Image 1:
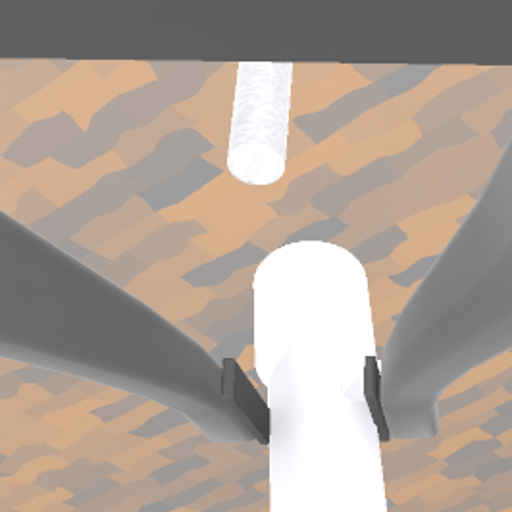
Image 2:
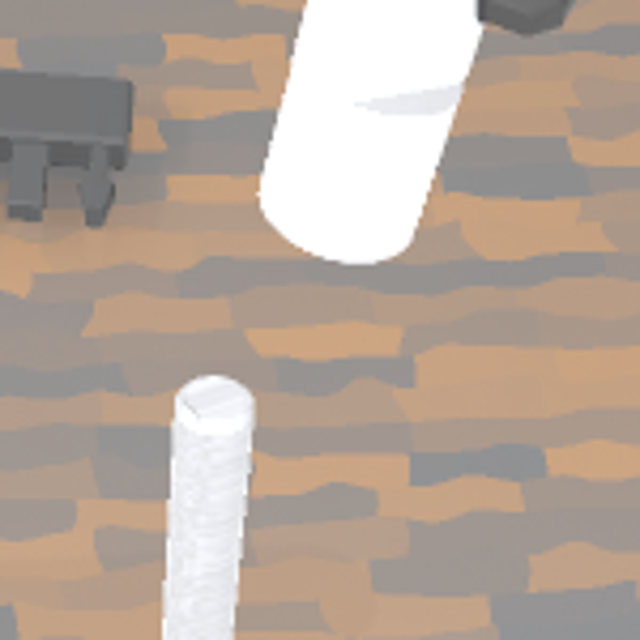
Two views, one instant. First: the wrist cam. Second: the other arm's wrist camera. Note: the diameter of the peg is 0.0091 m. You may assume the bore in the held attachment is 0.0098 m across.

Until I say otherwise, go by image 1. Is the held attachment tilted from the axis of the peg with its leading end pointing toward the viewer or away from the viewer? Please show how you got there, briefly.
Leading end at [310, 283]
30 mm back along its center line: [321, 432]
If it were straight, that would be at [301, 455]
The difference has a component of 20.9 px toward the viewer
At about 4.27 px/mm, that's 20.9 / 4.27 = 4.9 mm
Its tail end leans asin(4.9 / 30) = 9° that way, so its leading end points away from the viewer
Answer: away

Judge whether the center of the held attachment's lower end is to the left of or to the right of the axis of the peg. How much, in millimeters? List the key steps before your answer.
Leading end at [310, 283], peg at [255, 169]
Gap along the axis ≈ 28.3 mm
Pushed straight on, it lands at [317, 152]
Its miss has a component of 60.4 px to the right
Scale that way ≈ 6.38 px/mm
Offset = 60.4 / 6.38 = 9.5 mm
Answer: right, 9.5 mm

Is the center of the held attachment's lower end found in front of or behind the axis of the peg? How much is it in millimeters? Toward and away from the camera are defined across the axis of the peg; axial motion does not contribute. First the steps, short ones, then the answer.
Image 1: leading end at [310, 283], peg at [255, 169]
Image 2: leading end at [336, 211], peg at [215, 398]
Let g be the gap along the axis, d the offset away from image 1's camera, and s the offset to the right in image 1
s ≈ 9.5 mm
In image 1 it looks 15.4 mm out along the axis: 0.69 g + 0.72 d - 0.03 s = 15.4
In image 2 it looks 19.0 mm out along the axis: 0.71 g - 0.56 d - 0.43 s = 19.0
Solving: g = 28.3 mm, d = -5.3 mm
Answer: in front, 5.3 mm

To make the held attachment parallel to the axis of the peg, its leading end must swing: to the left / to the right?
right
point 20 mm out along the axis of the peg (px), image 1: [246, 260]
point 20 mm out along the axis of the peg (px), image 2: [225, 258]
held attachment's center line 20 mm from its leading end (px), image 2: [391, 30]
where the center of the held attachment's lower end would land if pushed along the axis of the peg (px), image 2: [309, 415]
